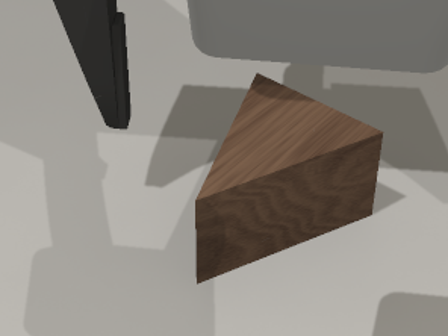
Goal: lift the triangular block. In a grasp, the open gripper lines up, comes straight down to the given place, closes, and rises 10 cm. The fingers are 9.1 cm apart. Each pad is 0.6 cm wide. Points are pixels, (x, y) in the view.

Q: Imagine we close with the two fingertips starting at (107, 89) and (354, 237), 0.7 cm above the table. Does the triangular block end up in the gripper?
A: Yes.
